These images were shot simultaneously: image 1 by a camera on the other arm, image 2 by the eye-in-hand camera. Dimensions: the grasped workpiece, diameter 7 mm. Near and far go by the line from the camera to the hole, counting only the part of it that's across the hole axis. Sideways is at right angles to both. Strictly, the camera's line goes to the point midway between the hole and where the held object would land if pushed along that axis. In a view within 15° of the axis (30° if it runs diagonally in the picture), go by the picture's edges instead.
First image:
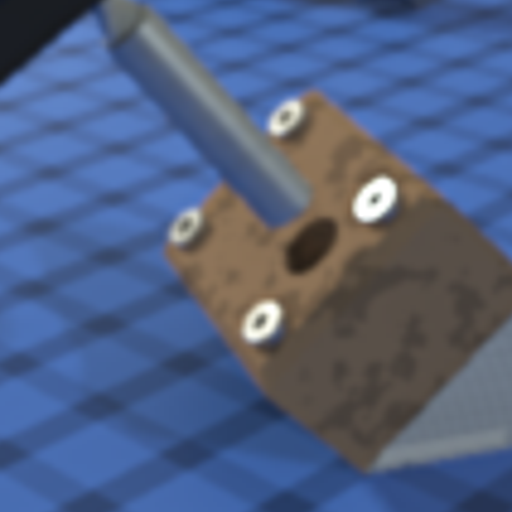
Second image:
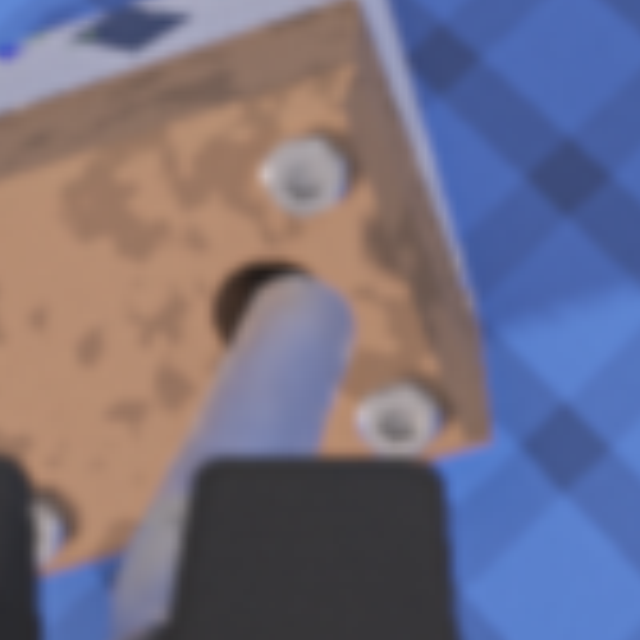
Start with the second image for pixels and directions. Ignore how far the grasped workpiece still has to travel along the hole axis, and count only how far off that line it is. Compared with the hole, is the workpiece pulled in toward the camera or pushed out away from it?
Pulled in
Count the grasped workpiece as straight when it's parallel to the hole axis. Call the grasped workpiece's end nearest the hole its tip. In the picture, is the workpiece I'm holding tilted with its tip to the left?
No
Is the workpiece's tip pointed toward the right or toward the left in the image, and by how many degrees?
Toward the right, 8°
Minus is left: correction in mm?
-2.2 mm
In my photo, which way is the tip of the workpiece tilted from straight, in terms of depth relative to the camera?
Away from the camera
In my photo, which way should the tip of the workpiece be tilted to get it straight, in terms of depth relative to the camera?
Toward the camera
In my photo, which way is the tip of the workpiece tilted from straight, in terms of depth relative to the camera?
Away from the camera
